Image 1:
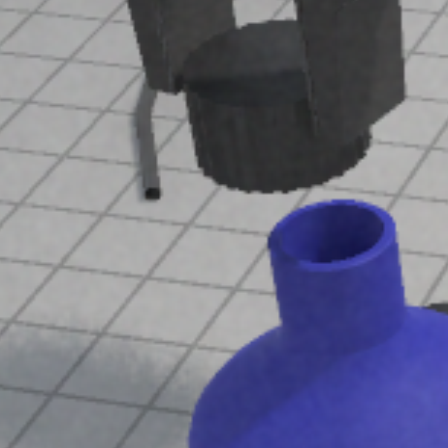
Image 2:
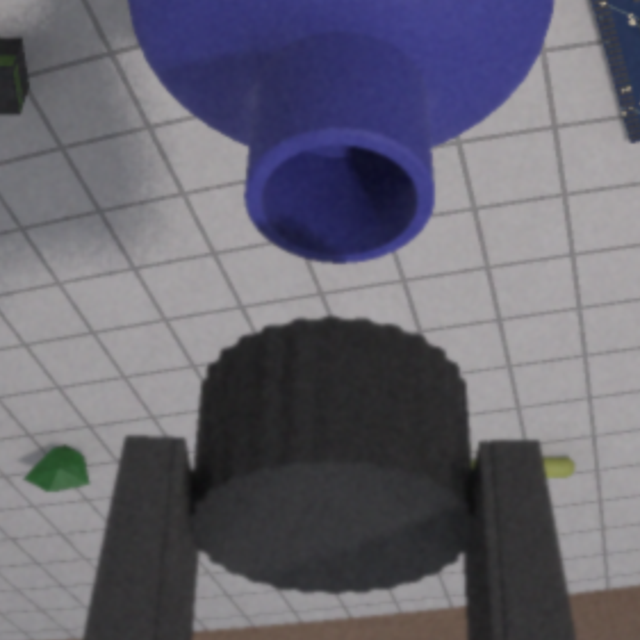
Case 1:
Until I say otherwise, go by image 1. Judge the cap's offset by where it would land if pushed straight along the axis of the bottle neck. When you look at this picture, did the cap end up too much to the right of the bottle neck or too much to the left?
left
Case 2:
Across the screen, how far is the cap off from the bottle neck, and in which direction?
6 mm to the left
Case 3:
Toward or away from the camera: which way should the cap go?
Away from the camera
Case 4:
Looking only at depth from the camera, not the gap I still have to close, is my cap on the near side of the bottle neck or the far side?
It's on the near side.
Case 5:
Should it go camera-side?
No.
